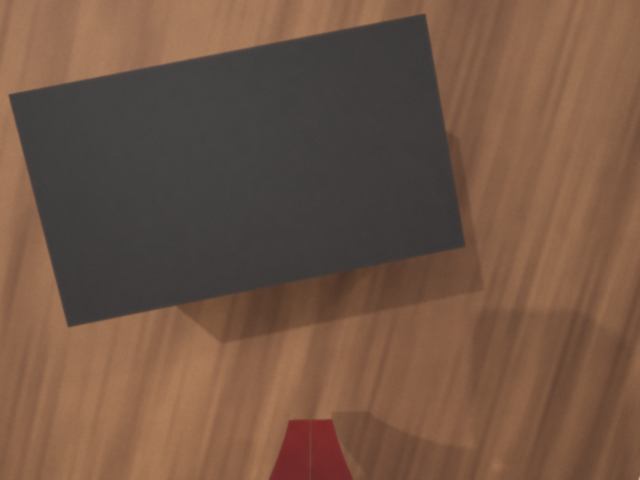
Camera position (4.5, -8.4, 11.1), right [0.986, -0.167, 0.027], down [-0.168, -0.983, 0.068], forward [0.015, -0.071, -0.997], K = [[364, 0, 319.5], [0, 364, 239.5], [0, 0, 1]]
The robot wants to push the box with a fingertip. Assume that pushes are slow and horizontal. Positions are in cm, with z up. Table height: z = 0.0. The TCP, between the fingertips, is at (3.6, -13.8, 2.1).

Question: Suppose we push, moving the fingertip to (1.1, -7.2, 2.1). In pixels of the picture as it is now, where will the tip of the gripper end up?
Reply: (165, 189)

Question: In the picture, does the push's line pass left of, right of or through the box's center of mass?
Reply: Left of it

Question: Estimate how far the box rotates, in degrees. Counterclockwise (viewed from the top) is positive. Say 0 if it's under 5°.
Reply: -35

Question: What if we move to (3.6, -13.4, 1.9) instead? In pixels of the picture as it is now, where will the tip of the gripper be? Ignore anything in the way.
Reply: (307, 410)
